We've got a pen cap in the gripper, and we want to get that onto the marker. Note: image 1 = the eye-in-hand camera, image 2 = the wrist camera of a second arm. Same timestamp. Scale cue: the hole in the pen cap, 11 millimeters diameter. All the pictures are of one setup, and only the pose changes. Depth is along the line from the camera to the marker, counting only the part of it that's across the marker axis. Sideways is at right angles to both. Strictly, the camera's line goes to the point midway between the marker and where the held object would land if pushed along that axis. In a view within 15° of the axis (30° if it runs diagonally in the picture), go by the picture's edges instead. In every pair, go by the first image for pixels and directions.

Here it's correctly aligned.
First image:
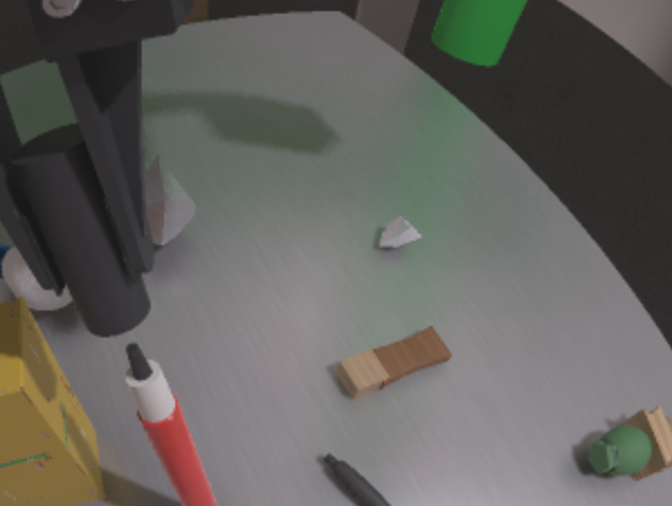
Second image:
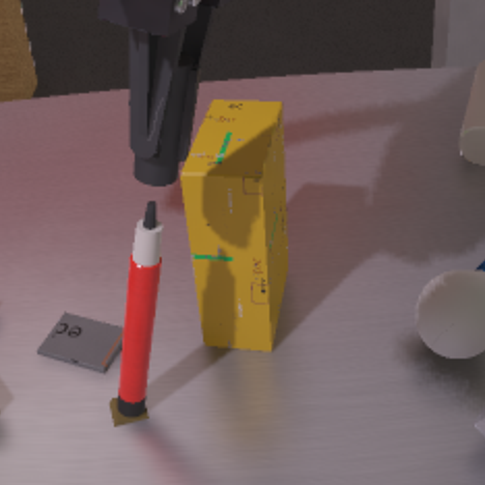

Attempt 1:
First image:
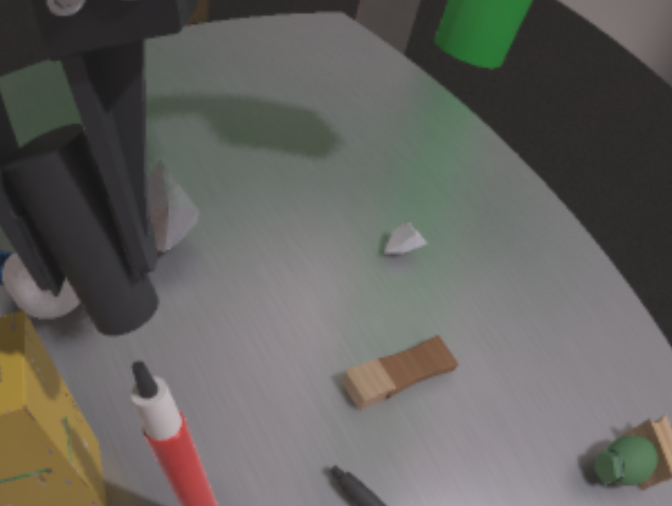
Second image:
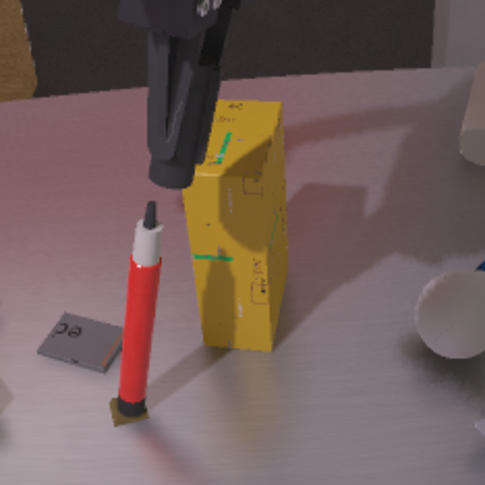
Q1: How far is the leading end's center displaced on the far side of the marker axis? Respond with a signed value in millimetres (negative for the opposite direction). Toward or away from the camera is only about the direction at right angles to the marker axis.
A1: 5

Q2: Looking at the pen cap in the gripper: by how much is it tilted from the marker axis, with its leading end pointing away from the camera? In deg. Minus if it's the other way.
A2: -3
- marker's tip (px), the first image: [138, 365]

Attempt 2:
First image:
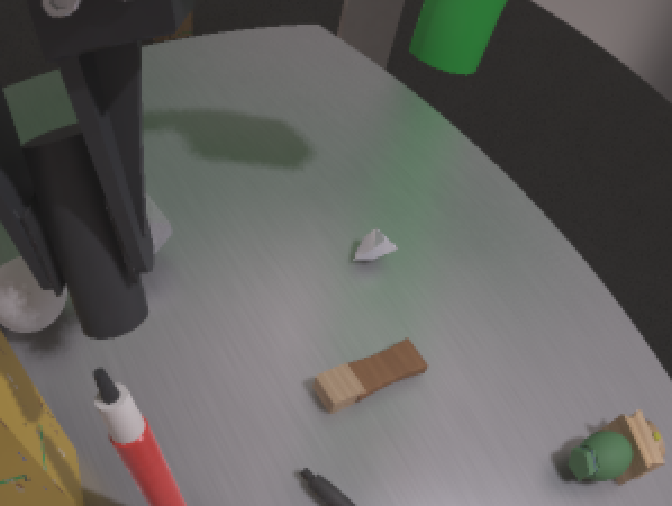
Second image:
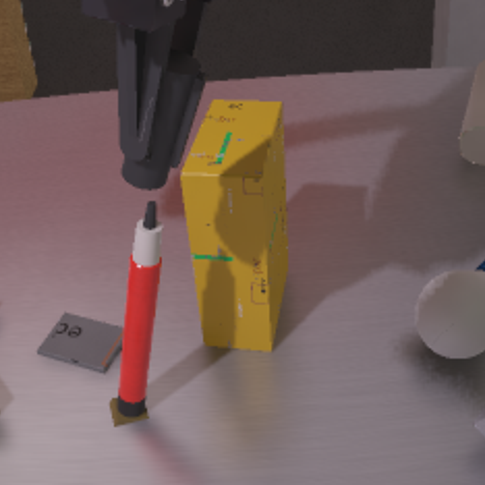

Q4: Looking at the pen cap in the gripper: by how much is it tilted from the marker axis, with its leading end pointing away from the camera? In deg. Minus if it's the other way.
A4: -8
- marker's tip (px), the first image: [98, 372]

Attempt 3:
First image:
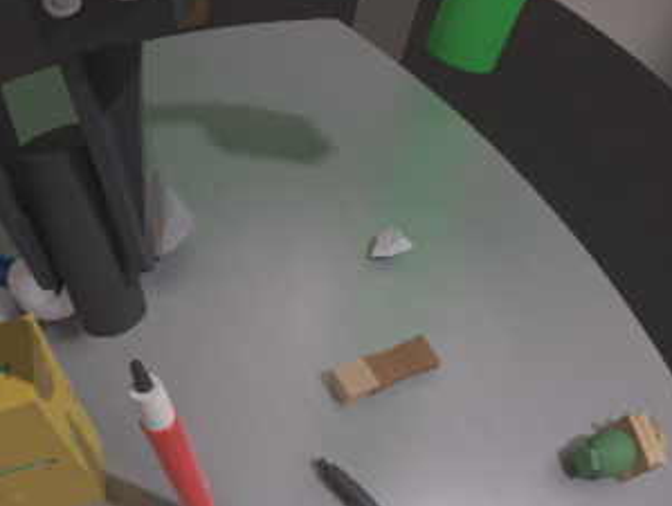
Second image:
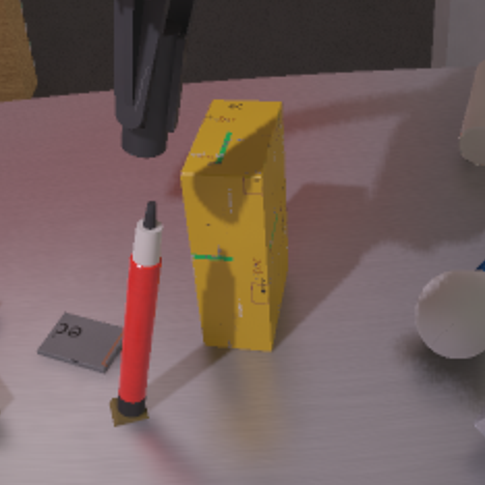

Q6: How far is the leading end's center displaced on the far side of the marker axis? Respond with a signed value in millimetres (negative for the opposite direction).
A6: -5
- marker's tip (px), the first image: [135, 363]
